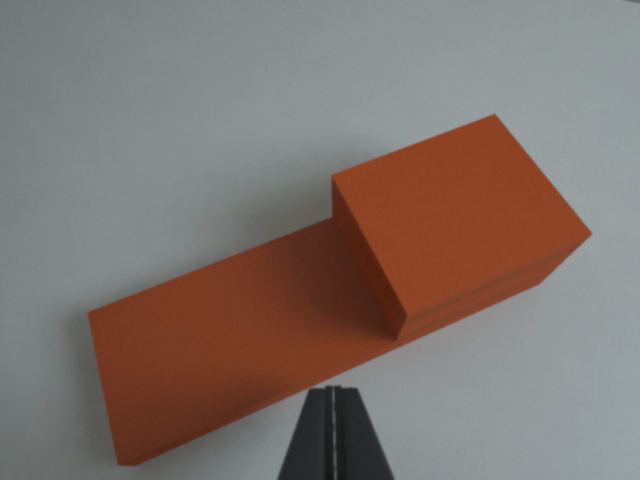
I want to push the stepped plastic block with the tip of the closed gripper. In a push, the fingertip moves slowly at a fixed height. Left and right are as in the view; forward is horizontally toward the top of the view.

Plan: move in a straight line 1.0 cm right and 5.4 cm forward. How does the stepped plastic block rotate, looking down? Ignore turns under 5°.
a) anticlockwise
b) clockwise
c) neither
c

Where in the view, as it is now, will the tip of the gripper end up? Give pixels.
(363, 223)
